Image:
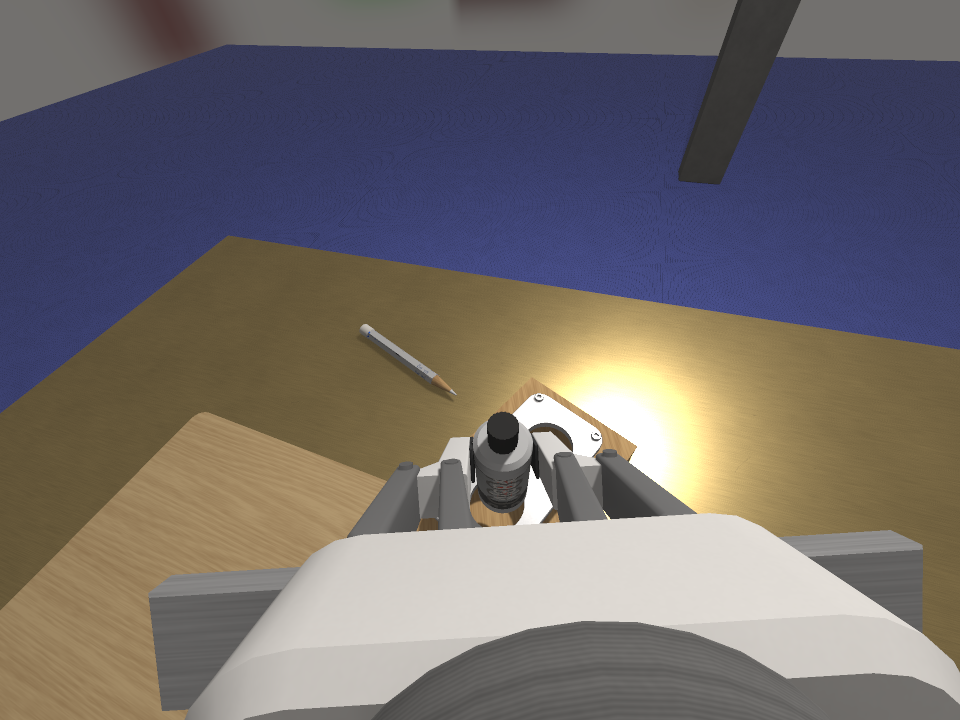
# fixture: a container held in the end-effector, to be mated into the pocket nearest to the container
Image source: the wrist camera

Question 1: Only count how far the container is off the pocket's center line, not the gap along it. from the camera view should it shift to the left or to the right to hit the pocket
to the left

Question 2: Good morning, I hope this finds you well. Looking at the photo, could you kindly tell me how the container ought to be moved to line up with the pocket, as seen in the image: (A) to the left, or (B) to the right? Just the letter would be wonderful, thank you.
A

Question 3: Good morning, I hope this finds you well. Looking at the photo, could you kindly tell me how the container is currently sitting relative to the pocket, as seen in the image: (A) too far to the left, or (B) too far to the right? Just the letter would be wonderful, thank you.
B
